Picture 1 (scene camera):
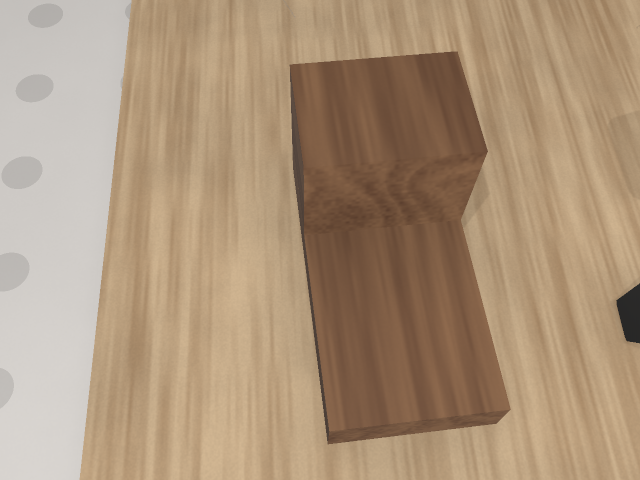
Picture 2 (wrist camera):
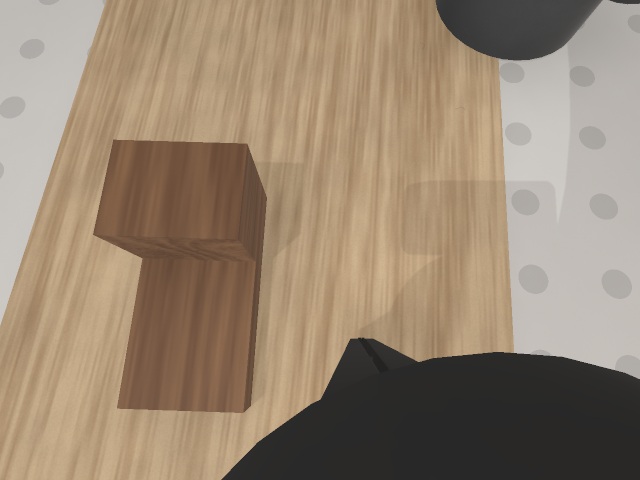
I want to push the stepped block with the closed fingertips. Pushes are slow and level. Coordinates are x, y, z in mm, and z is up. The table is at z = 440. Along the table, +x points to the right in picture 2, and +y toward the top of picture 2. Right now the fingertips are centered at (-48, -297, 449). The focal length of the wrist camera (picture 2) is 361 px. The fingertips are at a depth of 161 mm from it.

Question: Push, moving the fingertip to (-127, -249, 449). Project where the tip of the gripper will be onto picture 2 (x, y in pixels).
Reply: (194, 247)

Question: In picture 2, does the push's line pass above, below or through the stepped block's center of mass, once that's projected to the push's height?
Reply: Through it

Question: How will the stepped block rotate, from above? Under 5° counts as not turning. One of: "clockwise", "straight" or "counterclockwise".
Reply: straight
